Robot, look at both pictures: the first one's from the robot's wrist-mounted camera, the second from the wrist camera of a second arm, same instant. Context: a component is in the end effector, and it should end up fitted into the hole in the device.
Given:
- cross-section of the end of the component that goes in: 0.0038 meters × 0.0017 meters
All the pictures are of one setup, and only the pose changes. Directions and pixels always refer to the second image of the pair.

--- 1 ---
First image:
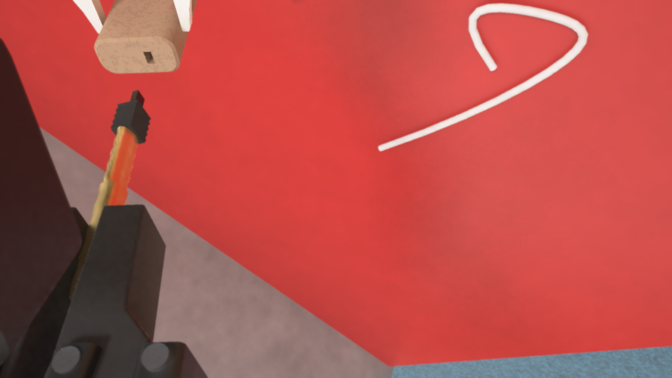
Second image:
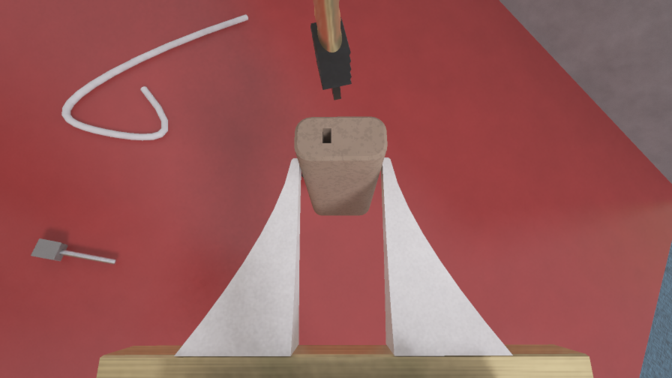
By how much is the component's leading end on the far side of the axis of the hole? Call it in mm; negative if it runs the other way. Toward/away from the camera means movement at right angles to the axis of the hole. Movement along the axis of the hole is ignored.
5
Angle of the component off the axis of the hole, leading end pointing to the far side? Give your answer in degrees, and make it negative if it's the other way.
0
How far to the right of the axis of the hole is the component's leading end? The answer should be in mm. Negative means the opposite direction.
3
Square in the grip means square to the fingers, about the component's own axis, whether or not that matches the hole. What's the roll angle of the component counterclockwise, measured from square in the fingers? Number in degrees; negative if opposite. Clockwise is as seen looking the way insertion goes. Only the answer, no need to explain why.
11
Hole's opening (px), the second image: (326, 135)

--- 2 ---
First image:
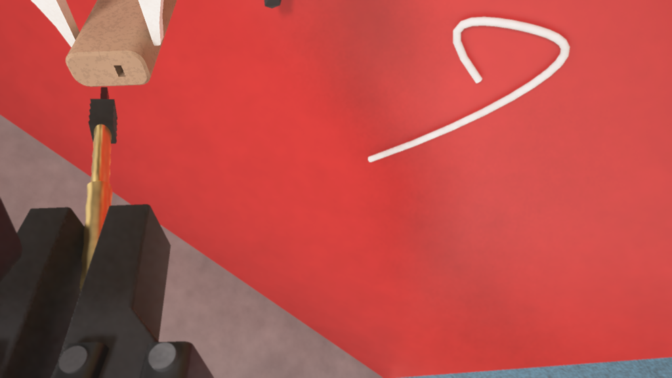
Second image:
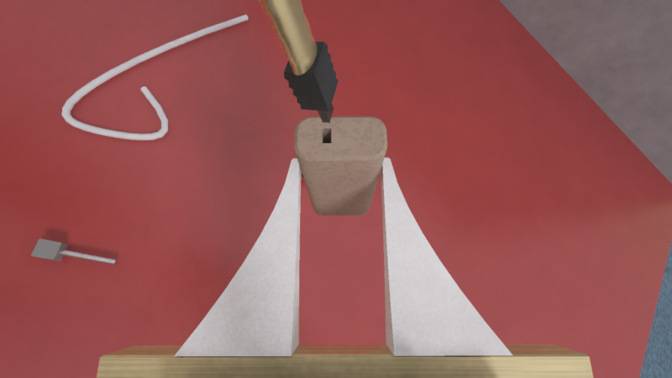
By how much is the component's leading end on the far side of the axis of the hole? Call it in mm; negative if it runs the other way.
-1
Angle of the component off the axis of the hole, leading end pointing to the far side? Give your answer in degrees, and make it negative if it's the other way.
-5
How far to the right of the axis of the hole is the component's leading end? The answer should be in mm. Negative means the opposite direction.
1
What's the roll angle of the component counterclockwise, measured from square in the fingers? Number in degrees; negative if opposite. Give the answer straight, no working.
-14
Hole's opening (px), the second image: (326, 135)

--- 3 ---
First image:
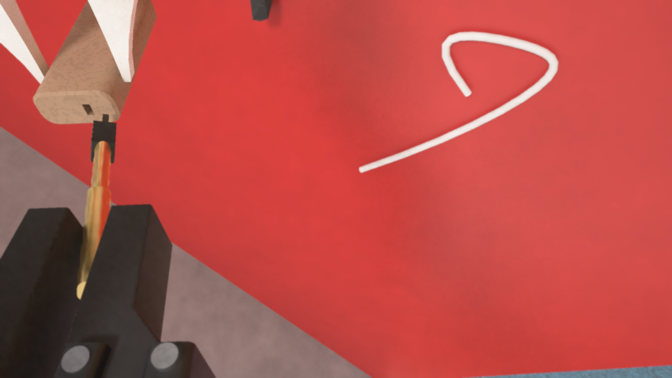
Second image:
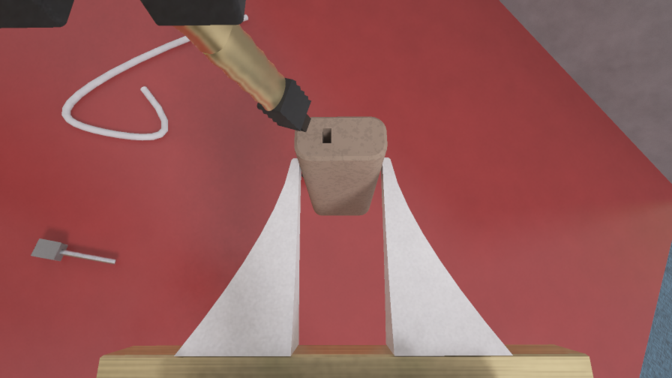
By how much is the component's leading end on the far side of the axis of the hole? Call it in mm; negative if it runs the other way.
2
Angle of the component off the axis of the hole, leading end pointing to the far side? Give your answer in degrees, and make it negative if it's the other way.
5
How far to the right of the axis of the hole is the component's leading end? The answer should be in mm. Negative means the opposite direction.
-5
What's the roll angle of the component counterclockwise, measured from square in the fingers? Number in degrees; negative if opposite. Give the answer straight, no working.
-21
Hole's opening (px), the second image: (326, 135)

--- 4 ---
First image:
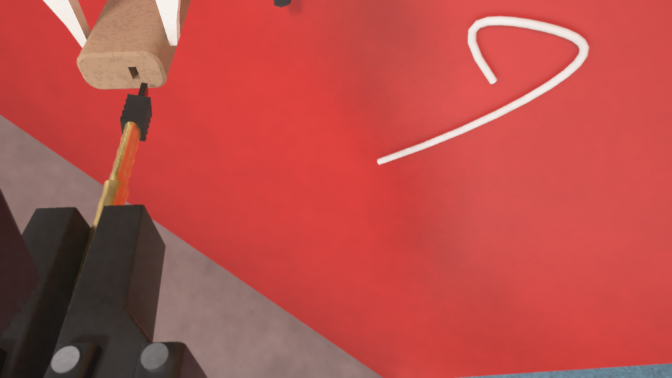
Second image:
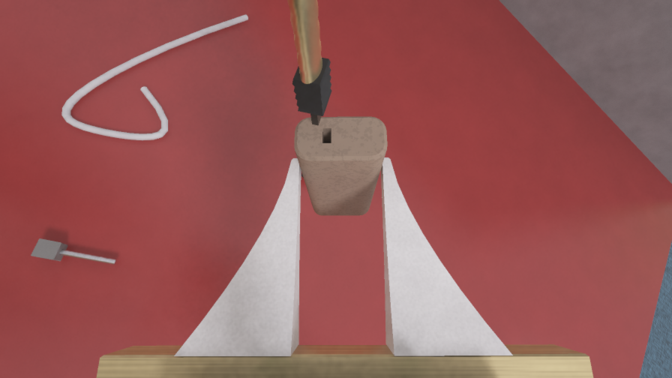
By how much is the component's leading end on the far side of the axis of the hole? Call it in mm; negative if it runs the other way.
4
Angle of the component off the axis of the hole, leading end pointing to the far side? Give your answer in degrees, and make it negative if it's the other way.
-4
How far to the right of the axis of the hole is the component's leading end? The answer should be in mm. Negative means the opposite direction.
-2
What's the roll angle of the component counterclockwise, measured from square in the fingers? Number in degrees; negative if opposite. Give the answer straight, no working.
-15
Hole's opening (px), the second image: (326, 135)
